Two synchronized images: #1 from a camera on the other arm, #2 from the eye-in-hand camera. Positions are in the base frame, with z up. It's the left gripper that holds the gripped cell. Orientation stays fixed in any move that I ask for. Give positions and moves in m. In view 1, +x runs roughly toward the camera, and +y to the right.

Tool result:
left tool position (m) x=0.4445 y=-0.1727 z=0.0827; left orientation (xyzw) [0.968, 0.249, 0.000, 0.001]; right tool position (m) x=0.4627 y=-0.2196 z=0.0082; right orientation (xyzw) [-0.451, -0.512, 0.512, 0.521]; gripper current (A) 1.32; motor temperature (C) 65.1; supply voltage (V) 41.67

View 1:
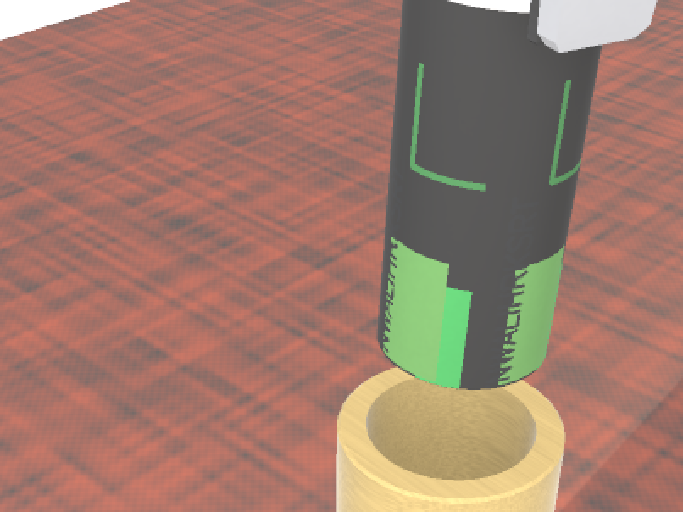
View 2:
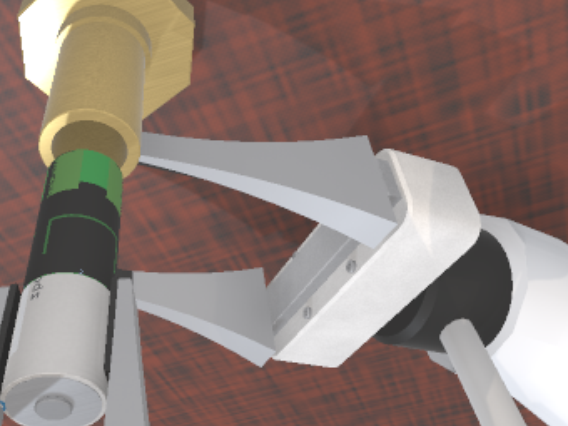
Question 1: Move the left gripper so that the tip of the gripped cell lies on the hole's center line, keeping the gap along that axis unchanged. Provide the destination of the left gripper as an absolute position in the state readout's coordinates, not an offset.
x=0.4447 y=-0.1732 z=0.0827

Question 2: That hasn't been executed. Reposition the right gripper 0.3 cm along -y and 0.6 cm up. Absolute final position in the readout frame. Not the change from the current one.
x=0.4627 y=-0.2226 z=0.0142
